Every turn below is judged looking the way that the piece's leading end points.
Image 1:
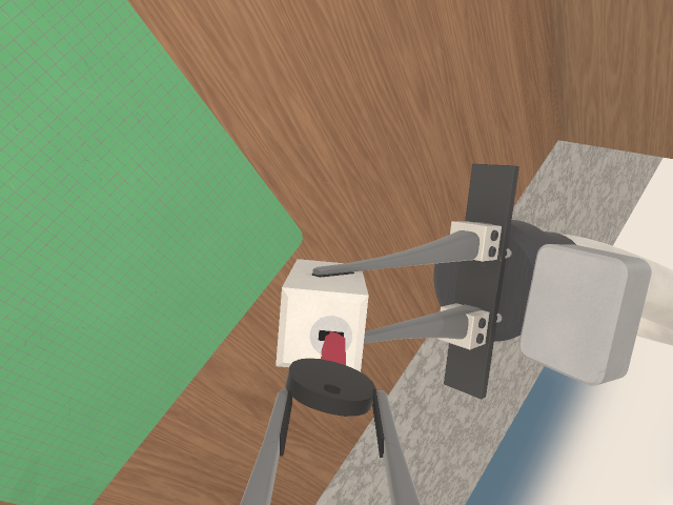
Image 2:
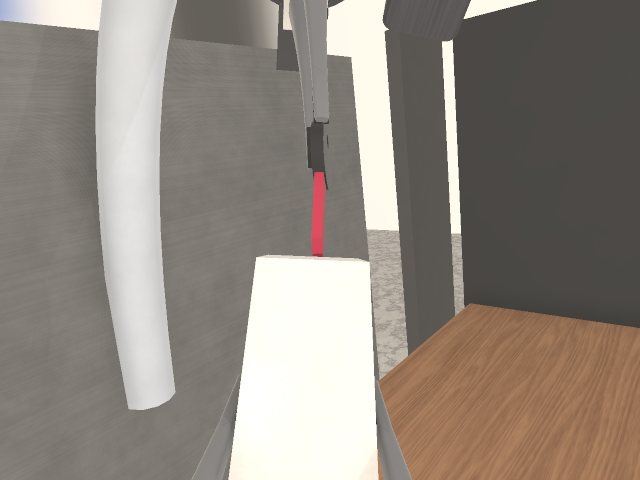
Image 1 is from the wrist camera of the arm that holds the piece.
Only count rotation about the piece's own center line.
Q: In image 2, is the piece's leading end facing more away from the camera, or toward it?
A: toward
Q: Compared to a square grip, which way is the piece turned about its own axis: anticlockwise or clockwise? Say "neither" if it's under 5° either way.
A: clockwise
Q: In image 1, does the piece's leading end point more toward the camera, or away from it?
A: away
